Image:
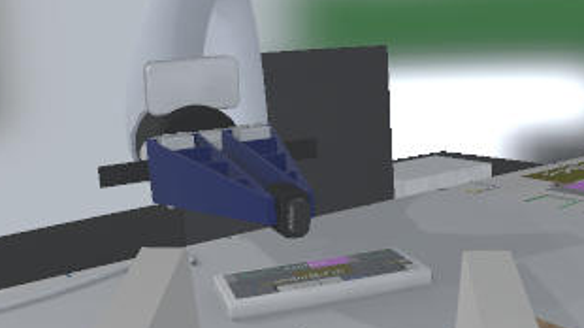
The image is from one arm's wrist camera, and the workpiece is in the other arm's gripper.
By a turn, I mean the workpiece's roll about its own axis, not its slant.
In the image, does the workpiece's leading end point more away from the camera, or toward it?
toward

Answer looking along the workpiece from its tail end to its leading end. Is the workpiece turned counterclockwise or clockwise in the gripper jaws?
counterclockwise
